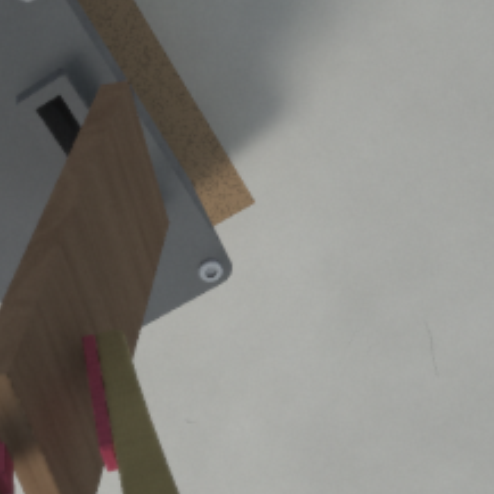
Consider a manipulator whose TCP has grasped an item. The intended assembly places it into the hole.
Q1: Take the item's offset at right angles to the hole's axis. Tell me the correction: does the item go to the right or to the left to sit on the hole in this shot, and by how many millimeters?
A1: To the left, 10.5 millimeters
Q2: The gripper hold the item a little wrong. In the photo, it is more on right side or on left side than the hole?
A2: Right side
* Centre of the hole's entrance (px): [90, 166]
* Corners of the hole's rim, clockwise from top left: [35, 109], [59, 94], [142, 219], [119, 233]
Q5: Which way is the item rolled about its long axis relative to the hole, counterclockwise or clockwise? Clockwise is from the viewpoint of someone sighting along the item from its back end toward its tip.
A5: Clockwise
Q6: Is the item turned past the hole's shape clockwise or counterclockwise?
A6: clockwise
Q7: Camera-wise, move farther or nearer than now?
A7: Farther
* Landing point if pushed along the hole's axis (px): [131, 142]
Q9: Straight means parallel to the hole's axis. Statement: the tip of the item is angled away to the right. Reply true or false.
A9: true
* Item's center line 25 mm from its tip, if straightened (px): [154, 201]
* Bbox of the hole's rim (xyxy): [35, 94, 142, 233]
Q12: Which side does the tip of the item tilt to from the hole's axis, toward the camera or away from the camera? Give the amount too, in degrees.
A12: 6° toward
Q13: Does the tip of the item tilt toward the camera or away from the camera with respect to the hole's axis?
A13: Toward
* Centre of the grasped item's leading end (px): [136, 155]
